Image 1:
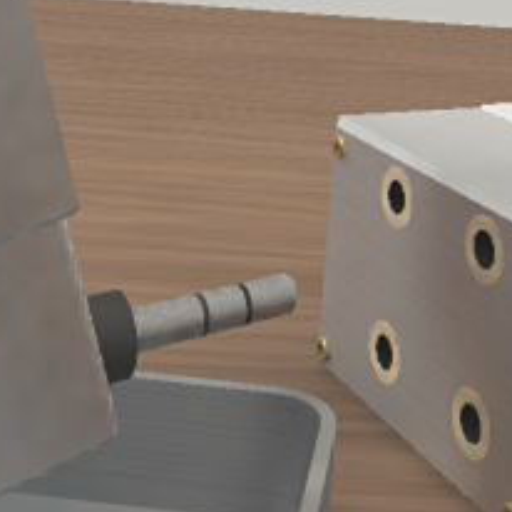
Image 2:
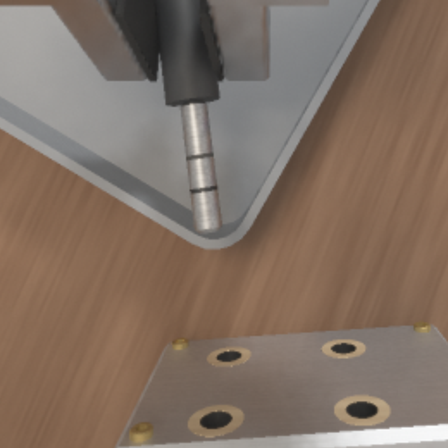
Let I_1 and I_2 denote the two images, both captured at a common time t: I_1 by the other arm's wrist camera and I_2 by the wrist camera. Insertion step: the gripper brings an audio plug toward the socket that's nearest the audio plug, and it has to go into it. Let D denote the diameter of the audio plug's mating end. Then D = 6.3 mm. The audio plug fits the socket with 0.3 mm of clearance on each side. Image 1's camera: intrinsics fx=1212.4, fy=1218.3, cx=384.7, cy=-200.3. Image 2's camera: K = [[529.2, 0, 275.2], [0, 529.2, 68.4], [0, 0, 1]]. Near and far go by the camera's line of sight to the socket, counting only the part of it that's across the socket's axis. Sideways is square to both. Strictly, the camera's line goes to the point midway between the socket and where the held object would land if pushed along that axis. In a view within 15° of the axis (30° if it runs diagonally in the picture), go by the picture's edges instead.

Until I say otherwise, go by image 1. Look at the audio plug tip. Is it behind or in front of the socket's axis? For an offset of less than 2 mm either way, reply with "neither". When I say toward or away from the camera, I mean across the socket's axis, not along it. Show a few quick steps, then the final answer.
Image 1: tip at (291, 292), socket at (484, 249)
Image 2: tip at (209, 231), socket at (216, 420)
Let g be the gap along the axis, d the offset away from image 1's camera, and s the offset downward in image 1
s ≈ 2.8 mm
In image 1 it looks 32.8 mm out along the axis: 0.83 g + 0.56 d = 32.8
In image 2 it looks 0.6 mm across the axis (right is positive): 0.97 d - 0.26 s = 0.6
Solving: g = 38.6 mm, d = 1.4 mm
Answer: neither

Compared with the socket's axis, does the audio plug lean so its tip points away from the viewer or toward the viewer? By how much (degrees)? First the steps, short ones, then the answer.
If it were straight, the audio plug would be seen about 64° from end-on
It's seen about 62° from end-on
Its tail end leans 64 - 62 = 2° toward the viewer, so its tip points away from the viewer
Answer: 2° away

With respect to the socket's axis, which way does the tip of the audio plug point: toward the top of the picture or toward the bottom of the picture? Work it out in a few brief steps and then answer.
Tip at (291, 292)
30 mm back along its center line: (120, 334)
If it were straight, that would be at (115, 316)
The difference has a component of 18.4 px toward the bottom of the picture
At about 7.09 px/mm, that's 18.4 / 7.09 = 2.6 mm
Its tail end leans asin(2.6 / 30) = 5° that way, so its tip points toward the top of the picture
Answer: up
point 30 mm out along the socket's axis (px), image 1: (339, 268)
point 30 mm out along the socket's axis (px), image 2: (208, 275)
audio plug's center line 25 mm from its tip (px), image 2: (195, 122)
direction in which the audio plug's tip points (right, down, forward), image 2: [0.15, 0.98, -0.16]
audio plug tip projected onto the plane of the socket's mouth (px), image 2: (218, 412)
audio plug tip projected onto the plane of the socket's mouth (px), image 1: (482, 266)

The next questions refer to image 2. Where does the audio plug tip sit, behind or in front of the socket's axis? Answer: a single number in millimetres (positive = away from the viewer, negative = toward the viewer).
+3.1

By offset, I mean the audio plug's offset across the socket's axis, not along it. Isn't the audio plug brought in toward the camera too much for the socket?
No

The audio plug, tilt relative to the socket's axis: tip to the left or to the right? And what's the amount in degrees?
4° right
